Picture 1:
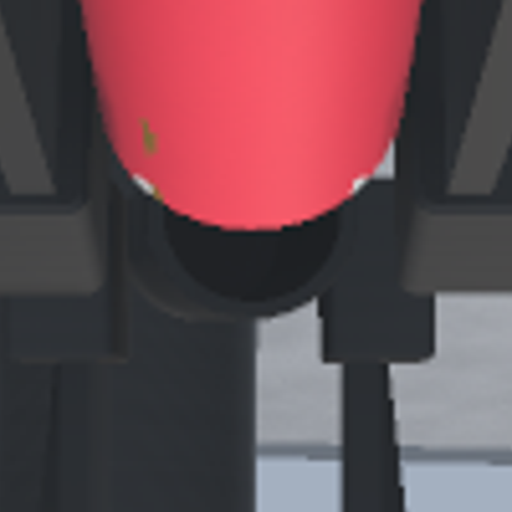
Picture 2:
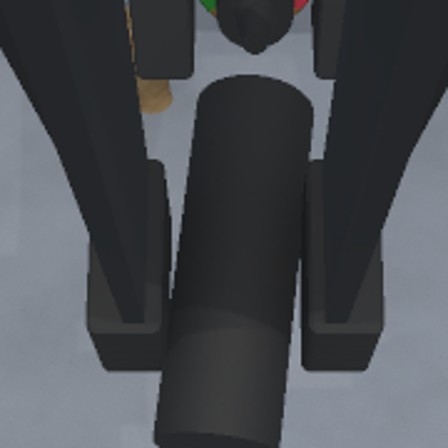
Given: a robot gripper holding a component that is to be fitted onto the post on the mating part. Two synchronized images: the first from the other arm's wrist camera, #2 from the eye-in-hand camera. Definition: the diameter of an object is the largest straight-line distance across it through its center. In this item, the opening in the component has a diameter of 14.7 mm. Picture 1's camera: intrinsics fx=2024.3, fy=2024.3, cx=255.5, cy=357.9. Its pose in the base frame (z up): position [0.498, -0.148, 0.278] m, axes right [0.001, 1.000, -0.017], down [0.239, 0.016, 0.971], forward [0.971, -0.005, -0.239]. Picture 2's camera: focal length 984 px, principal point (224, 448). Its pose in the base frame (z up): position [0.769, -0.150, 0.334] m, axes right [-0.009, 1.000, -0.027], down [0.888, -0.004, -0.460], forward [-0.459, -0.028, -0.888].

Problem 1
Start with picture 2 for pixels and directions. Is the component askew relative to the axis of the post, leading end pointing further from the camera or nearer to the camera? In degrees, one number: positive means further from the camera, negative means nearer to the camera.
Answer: -18

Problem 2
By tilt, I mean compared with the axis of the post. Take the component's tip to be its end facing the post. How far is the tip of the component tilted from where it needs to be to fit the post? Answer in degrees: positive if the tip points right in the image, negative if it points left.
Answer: +6°

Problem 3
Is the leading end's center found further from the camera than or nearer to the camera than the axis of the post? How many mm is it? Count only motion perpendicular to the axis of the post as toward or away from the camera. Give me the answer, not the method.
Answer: further, 2.1 mm

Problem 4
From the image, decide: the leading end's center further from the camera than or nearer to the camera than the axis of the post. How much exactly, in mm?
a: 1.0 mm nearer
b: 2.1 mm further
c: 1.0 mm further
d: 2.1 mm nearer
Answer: b
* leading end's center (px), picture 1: (252, 212)
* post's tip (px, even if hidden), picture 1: (252, 180)
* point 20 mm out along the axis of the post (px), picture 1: (252, 267)
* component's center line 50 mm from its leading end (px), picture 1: (203, 237)
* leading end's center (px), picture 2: (255, 108)
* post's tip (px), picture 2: (255, 43)
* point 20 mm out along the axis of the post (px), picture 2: (256, 134)
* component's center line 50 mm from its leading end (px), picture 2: (217, 430)
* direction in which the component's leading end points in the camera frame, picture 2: [0.11, -0.97, 0.21]
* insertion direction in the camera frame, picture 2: [0.01, -0.86, 0.51]
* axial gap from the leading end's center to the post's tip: 12.2 mm
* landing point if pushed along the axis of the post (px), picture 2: (255, 54)
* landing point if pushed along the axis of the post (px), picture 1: (252, 154)

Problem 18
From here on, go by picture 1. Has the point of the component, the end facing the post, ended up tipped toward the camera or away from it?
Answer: Toward the camera
